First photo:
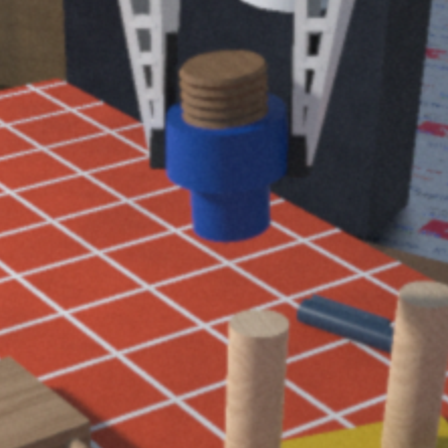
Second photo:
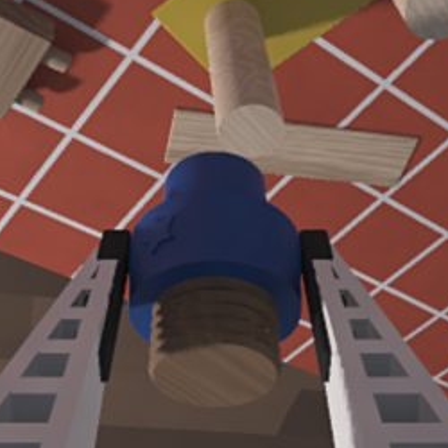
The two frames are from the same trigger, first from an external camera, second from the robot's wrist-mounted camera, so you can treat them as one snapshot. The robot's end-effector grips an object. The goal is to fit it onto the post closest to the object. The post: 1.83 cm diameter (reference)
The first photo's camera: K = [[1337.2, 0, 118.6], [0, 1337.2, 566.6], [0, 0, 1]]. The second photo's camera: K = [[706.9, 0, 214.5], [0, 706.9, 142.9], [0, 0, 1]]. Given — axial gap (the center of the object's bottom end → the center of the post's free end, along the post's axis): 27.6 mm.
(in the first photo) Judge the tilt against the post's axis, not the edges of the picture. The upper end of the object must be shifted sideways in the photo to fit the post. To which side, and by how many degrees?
Right, 5°
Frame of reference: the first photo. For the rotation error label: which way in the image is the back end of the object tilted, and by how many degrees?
Left, 5°
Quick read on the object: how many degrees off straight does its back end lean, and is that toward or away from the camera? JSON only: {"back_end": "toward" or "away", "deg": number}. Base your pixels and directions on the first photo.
{"back_end": "toward", "deg": 2}
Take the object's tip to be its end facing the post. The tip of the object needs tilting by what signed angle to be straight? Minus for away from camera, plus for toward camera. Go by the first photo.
+2°
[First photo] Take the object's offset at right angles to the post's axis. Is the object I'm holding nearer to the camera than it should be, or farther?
It's farther than it should be.
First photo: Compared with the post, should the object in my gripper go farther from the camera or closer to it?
It should go closer to the camera.
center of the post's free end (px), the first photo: [259, 323]
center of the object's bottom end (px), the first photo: [231, 225]
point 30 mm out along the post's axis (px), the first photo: [263, 231]
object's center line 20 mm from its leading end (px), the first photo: [228, 161]
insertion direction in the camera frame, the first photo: [0.02, 0.79, 0.62]
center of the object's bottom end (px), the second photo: [215, 186]
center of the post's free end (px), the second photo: [251, 132]
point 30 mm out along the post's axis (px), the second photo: [264, 211]
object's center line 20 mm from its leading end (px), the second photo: [215, 255]
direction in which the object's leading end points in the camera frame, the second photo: [0.00, -0.68, 0.74]
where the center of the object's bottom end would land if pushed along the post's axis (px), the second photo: [207, 115]
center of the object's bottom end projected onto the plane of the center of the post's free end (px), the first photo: [229, 308]
